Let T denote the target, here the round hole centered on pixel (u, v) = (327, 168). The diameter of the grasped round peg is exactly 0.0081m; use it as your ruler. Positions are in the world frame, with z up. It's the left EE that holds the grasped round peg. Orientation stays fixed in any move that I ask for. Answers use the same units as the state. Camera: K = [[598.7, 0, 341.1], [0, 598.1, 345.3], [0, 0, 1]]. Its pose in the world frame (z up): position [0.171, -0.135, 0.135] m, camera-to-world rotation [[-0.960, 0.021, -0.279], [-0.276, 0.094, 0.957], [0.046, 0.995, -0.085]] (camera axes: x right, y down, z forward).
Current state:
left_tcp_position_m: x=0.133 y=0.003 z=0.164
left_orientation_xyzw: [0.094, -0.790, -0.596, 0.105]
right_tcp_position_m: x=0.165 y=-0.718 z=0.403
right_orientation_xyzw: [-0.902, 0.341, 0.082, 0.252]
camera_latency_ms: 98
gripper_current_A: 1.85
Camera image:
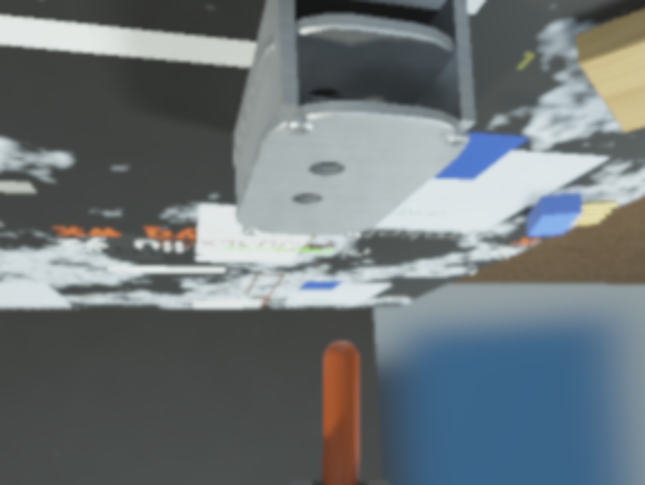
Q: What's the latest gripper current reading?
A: 1.85 A
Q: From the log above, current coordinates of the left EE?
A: x=0.133 y=0.003 z=0.164
